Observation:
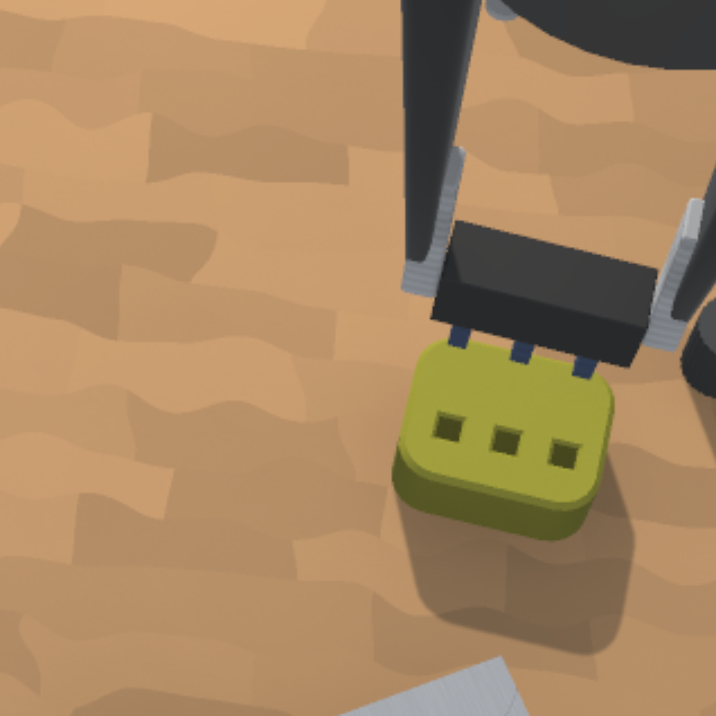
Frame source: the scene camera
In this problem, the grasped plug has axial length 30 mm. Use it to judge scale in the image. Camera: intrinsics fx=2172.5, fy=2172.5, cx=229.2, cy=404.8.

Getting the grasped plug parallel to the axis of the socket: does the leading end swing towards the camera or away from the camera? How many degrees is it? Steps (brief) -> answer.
If it were straight, the grasped plug would be seen about 29° from end-on
It's seen about 31° from end-on
Its rear end leans 31 - 29 = 2° away from the camera, so its leading end points towards the camera
Answer: 2° away
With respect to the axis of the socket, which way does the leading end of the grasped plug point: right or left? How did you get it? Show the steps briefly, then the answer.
Leading end at [520, 354]
20 mm back along its center line: [540, 301]
If it were straight, that would be at [536, 303]
The difference has a component of 3.0 px right
At about 5.58 px/mm, that's 3.0 / 5.58 = 0.5 mm
Its rear end leans asin(0.5 / 20) = 1° that way, so its leading end points left
Answer: Left
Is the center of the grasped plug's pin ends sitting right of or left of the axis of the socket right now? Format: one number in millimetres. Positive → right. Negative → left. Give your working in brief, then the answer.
Leading end at [520, 354], socket at [506, 441]
Gap along the axis ≈ 37.2 mm
Pushed straight in, it lands at [493, 438]
Its miss has a component of 13.8 px left
Scale that way ≈ 4.94 px/mm
Offset = 13.8 / 4.94 = 2.8 mm
Answer: -2.8
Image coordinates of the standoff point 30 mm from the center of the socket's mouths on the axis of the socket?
[529, 374]
